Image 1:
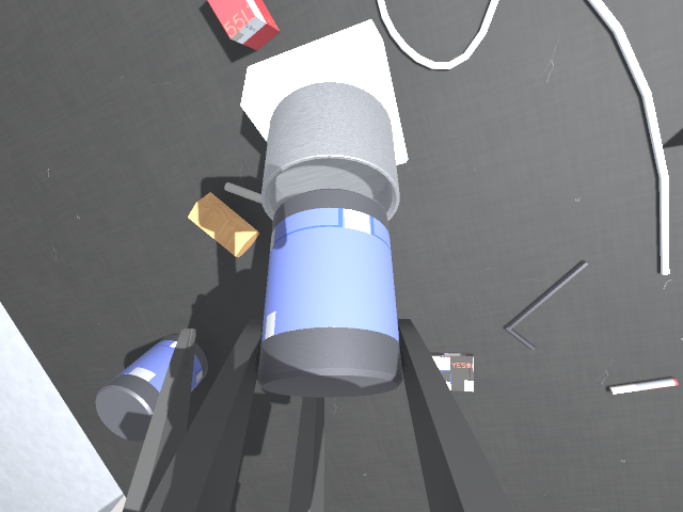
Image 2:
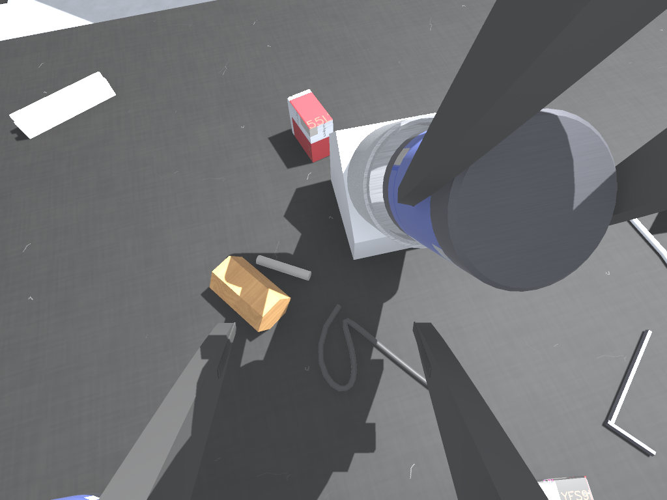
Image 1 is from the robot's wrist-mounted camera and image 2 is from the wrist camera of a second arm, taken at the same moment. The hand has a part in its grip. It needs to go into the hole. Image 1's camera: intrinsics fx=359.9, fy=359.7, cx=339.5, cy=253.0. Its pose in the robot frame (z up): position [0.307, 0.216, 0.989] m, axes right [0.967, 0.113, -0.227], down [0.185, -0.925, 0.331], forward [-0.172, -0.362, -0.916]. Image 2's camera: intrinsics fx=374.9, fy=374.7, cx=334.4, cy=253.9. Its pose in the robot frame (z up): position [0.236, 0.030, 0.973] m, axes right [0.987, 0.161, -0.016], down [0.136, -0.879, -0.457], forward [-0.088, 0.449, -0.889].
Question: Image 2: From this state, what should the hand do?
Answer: It's lined up and straight, so slide it straight in.
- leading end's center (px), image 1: [330, 222]
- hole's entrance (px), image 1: [330, 205]
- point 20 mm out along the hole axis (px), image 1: [330, 236]
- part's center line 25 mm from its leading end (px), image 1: [330, 264]
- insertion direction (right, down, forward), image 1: [-0.01, -0.87, 0.49]
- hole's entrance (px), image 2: [428, 184]
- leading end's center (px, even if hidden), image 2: [436, 186]
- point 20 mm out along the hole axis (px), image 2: [442, 187]
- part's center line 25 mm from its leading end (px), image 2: [457, 190]
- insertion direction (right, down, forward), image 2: [-0.14, -0.25, 0.96]
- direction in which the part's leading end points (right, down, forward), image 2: [-0.14, -0.25, 0.96]
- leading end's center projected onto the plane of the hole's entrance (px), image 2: [427, 184]
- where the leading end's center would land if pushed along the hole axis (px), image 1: [330, 205]
